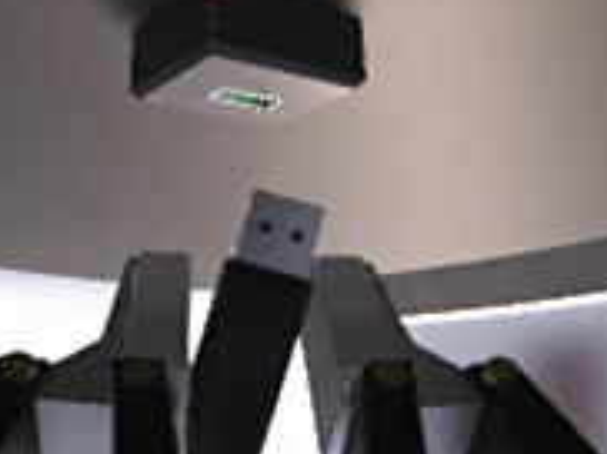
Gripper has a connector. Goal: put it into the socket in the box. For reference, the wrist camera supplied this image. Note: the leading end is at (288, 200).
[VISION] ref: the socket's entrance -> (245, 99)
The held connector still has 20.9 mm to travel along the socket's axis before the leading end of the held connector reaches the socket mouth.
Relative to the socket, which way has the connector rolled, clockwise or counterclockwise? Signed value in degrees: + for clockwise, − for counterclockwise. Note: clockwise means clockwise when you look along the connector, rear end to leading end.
-29

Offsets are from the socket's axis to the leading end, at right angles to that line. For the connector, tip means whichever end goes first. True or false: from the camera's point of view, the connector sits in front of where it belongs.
True

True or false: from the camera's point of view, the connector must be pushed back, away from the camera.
True

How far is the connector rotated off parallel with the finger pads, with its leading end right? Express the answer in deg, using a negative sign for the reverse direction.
15

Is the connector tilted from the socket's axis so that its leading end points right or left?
Right

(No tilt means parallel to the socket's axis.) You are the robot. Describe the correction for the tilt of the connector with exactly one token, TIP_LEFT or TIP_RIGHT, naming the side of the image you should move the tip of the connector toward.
TIP_LEFT

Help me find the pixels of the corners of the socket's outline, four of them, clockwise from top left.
(210, 96), (224, 89), (280, 101), (265, 108)

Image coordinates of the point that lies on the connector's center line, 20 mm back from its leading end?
(254, 319)

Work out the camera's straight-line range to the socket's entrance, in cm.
13.9 cm

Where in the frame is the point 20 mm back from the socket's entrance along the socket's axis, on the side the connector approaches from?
(245, 207)

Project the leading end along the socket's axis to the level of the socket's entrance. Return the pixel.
(286, 80)

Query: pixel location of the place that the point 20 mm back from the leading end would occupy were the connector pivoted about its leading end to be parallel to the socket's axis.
(289, 324)
